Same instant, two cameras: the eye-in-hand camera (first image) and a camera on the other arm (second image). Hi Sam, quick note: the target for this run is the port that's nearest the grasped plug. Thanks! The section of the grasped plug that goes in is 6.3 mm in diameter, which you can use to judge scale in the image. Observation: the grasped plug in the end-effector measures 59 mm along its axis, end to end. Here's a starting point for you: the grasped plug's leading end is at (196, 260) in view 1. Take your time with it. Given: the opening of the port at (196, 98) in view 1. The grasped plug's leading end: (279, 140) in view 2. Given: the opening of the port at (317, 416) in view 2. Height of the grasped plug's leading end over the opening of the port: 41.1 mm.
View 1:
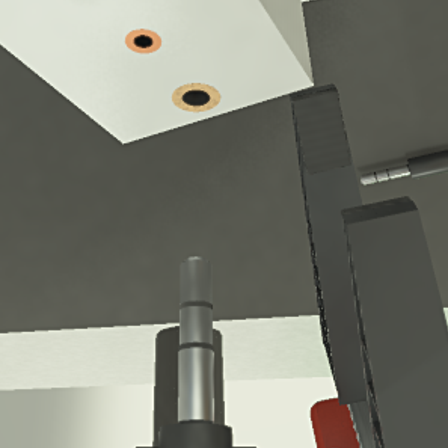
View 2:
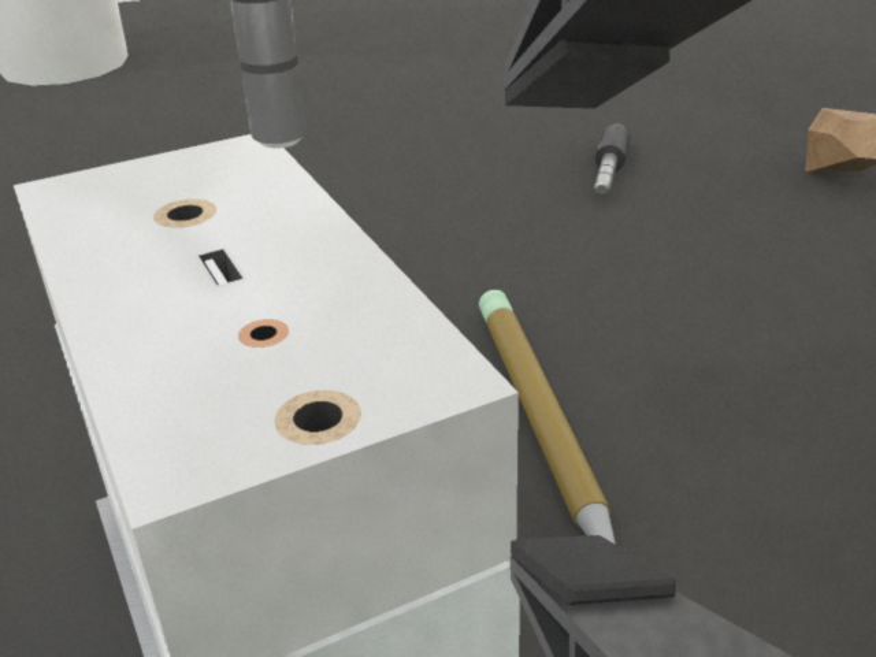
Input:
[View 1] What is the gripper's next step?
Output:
It's lined up and straight, so slide it straight in.
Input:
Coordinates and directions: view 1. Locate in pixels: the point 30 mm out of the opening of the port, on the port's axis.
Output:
(196, 210)
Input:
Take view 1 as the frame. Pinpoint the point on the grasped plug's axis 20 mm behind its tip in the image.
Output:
(196, 366)
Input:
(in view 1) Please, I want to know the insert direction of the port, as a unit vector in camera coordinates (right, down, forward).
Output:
[0.00, -0.80, 0.59]
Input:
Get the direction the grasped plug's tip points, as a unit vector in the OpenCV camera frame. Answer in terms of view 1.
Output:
[0.00, -0.80, 0.59]
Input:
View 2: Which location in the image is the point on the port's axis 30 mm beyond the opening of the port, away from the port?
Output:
(291, 226)
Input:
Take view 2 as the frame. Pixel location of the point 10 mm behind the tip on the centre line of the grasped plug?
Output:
(268, 55)
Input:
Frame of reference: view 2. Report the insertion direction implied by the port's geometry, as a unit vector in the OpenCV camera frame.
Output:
[0.03, 0.82, 0.57]
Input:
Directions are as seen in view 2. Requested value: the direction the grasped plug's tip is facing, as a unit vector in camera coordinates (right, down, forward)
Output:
[0.03, 0.82, 0.57]
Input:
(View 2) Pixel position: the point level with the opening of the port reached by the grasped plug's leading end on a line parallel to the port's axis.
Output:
(317, 416)
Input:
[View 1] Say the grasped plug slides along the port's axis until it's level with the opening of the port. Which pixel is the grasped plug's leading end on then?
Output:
(196, 97)
